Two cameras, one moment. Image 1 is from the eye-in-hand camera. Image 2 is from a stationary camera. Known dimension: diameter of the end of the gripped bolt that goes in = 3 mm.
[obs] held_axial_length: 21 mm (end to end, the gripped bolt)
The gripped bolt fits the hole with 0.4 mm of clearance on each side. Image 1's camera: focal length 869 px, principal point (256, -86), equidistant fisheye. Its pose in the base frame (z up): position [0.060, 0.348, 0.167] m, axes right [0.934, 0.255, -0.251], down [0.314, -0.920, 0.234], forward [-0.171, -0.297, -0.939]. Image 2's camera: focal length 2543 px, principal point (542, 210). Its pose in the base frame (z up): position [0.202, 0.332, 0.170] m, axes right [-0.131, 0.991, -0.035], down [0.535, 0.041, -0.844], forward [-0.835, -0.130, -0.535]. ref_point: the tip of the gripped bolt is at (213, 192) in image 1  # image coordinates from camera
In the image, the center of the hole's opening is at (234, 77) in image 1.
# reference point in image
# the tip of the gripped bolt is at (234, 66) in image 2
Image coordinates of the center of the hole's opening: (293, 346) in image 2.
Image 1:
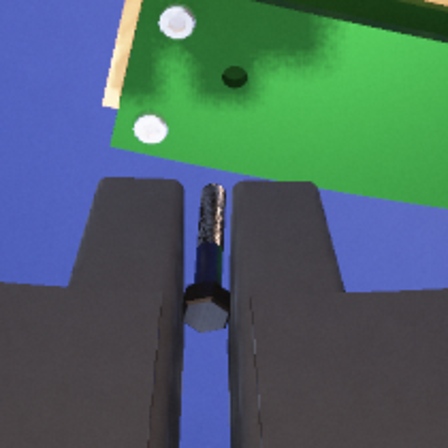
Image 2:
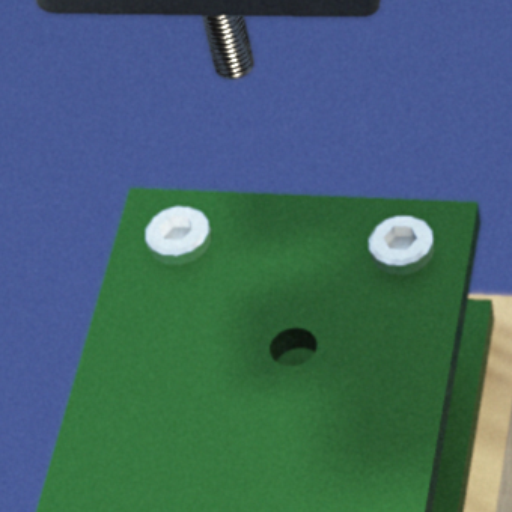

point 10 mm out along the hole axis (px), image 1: (236, 112)
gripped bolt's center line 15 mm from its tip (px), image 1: (208, 275)
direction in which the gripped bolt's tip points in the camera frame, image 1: [0.00, -0.31, 0.95]
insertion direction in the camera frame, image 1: [-0.04, -0.32, 0.95]
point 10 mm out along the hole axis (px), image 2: (274, 267)
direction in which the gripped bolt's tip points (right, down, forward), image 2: [0.07, 0.67, 0.74]
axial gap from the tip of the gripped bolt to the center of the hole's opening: 29.0 mm
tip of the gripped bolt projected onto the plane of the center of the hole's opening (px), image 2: (294, 317)
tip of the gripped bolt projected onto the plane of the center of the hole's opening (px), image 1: (214, 75)

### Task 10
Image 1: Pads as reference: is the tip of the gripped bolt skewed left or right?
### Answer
right

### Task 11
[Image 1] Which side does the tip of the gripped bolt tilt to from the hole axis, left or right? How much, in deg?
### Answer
2 degrees right

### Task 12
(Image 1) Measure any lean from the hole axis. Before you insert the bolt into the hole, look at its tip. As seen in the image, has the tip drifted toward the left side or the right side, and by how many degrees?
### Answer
The right side, 2 degrees

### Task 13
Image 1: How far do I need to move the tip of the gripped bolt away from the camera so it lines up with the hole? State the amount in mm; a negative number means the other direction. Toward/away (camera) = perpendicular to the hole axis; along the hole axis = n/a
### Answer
0.3

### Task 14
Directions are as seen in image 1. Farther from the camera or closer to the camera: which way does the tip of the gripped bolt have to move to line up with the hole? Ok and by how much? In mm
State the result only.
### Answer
0.3 mm farther

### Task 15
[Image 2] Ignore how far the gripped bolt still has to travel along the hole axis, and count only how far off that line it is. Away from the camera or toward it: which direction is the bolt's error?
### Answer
Away from the camera.

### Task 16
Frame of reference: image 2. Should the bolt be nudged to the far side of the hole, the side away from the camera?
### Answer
No
